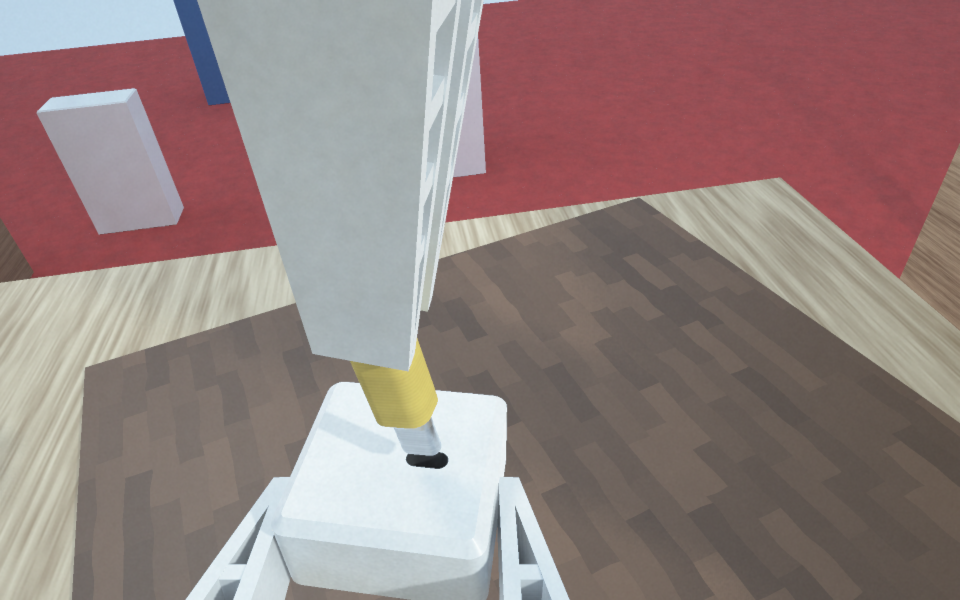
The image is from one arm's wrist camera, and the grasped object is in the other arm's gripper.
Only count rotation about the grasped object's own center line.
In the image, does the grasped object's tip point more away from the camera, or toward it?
away
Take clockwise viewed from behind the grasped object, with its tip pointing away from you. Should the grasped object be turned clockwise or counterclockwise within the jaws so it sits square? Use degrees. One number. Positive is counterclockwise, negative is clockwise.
8
